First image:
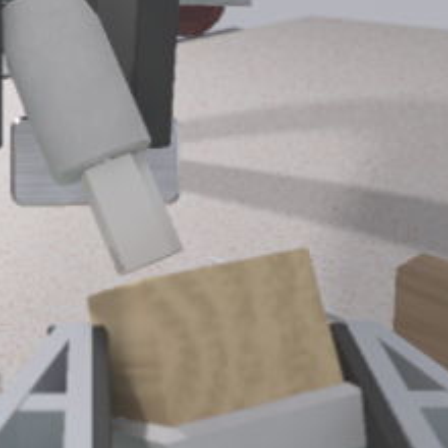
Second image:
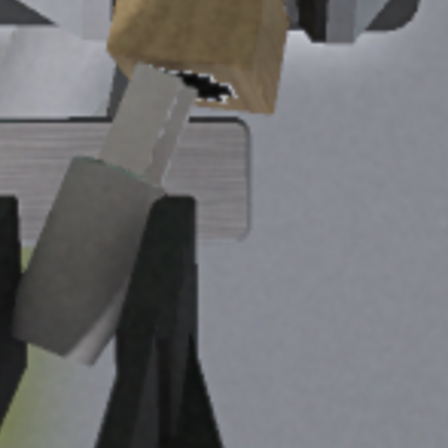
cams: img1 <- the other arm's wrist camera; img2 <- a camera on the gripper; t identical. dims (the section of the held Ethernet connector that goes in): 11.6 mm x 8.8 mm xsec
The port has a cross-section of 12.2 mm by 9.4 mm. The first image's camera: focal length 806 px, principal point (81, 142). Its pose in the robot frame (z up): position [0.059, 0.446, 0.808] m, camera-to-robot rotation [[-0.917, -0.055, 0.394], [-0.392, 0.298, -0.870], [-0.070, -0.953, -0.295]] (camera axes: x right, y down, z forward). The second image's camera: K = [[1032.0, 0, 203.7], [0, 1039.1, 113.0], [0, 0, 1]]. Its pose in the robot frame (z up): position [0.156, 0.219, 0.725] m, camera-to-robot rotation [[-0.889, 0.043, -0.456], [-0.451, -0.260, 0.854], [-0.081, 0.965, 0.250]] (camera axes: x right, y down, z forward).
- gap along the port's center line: 2.4 mm
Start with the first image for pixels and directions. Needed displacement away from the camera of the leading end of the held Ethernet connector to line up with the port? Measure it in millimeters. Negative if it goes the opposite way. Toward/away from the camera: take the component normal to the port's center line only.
-7.3
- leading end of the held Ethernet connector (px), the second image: (161, 80)
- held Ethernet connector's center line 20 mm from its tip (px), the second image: (109, 209)
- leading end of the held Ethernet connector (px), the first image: (144, 266)
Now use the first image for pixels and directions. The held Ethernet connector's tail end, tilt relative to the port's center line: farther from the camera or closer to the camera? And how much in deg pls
4.0° closer
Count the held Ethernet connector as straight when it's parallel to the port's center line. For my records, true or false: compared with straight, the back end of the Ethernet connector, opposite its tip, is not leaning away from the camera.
True
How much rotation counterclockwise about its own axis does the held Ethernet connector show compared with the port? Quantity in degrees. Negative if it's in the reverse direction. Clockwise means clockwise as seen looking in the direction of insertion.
-12.5
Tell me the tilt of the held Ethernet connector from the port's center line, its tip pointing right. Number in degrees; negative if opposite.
10.2
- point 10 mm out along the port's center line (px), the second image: (181, 149)
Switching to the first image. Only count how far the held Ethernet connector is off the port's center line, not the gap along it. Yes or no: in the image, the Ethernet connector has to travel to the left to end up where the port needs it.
No
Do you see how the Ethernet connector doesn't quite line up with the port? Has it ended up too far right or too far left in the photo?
It's ended up too far left.
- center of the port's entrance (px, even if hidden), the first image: (189, 272)
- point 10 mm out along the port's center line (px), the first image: (171, 197)
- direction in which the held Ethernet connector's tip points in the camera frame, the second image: [0.36, -0.91, 0.22]
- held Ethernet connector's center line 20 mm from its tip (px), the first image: (89, 134)
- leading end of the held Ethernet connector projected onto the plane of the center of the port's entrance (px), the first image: (148, 283)
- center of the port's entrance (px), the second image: (193, 86)
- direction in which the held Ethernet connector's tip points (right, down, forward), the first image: [0.38, 0.91, -0.15]
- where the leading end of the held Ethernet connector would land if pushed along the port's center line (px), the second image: (164, 64)
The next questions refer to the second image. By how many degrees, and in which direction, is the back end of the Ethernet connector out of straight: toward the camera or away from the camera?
3.0°, away from the camera
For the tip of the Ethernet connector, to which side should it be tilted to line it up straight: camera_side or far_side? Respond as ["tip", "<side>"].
["tip", "far_side"]
